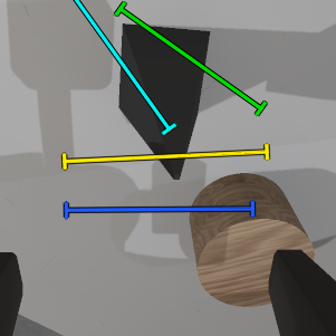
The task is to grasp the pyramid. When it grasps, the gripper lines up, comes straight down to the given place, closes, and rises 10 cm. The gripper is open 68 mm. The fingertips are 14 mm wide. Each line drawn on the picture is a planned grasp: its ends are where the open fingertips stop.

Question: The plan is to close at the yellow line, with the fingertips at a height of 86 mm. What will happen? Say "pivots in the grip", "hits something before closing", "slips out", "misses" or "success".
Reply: success
